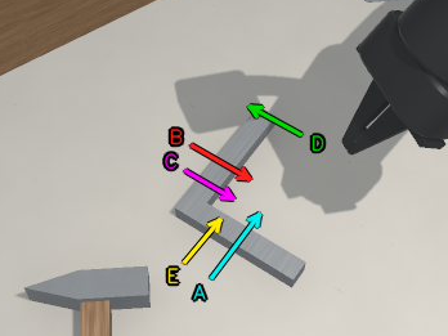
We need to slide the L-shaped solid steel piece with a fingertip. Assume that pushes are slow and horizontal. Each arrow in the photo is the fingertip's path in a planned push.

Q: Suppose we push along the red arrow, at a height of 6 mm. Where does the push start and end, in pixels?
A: From [191, 145] to [249, 178]

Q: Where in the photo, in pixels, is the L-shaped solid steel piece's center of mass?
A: [236, 198]

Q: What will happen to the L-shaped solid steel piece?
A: It slides, and turns clockwise by about 25° (seen from above).
